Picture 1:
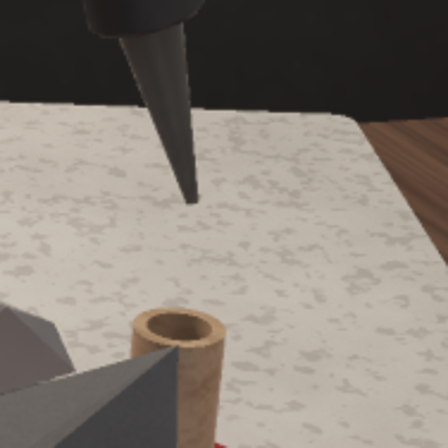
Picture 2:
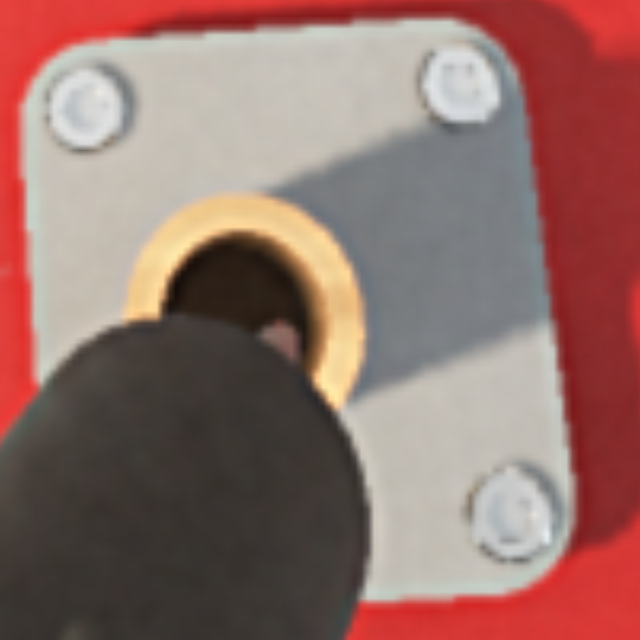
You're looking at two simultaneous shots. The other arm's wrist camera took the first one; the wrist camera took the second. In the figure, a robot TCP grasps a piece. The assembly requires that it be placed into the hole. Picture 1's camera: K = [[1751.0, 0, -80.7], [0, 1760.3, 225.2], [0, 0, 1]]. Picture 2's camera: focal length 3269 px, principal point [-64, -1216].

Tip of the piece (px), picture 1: [192, 202]
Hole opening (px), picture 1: [179, 326]
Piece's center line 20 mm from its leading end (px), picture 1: [167, 97]
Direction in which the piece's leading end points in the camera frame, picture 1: [0.27, 0.89, 0.35]
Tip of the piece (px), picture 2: [281, 343]
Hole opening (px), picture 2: [244, 322]
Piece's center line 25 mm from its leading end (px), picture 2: [218, 455]
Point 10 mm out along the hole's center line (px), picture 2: [247, 321]
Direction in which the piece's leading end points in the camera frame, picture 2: [0.24, 0.19, 0.95]
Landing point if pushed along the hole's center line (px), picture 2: [268, 343]
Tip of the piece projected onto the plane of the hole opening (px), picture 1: [180, 331]
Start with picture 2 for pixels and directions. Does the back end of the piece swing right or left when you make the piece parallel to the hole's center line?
Right
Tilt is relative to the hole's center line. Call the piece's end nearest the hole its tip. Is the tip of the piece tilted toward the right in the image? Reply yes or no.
yes
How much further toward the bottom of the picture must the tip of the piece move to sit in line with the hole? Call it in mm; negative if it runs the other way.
-1
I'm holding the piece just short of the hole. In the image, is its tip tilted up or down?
Up
